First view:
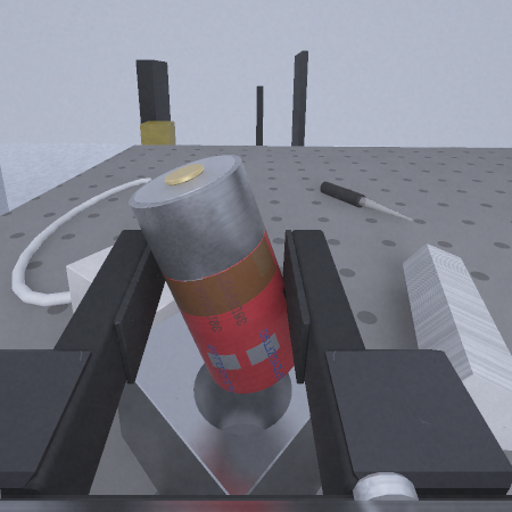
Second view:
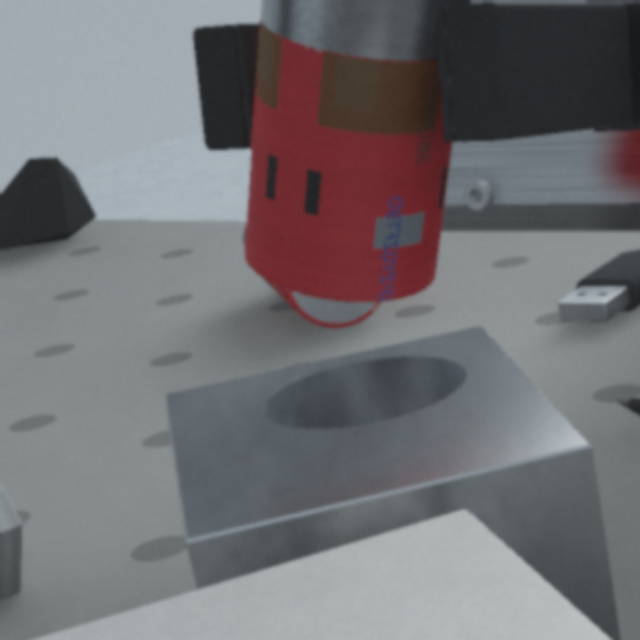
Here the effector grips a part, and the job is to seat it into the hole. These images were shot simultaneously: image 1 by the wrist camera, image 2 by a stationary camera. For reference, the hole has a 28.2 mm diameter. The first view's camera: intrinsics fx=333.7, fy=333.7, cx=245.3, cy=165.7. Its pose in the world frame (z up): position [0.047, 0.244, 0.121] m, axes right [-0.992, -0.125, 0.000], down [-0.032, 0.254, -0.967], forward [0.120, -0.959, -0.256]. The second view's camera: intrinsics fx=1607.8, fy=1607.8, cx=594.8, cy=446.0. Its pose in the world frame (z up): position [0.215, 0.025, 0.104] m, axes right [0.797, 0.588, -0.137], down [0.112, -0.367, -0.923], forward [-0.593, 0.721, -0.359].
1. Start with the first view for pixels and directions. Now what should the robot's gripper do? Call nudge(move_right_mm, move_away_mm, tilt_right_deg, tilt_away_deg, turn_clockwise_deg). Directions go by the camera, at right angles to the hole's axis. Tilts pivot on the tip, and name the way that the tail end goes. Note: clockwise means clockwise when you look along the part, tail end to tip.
nudge(-3.3, 3.9, 18, 3, 0)
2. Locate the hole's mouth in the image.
[242, 384]
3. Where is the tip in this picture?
[254, 346]
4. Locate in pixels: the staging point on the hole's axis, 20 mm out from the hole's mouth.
[242, 325]
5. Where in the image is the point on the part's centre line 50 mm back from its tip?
[185, 176]
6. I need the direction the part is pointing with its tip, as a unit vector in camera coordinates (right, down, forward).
[0.32, 0.91, 0.28]
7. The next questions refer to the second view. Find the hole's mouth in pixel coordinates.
[365, 390]
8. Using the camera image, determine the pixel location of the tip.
[340, 264]
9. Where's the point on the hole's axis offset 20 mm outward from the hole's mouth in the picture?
[337, 249]
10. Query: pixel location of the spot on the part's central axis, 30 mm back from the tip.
[362, 48]
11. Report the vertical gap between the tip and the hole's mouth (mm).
16.8 mm
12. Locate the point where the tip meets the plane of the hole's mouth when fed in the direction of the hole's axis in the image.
[364, 379]
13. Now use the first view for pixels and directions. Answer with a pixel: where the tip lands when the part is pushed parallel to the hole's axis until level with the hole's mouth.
[254, 396]
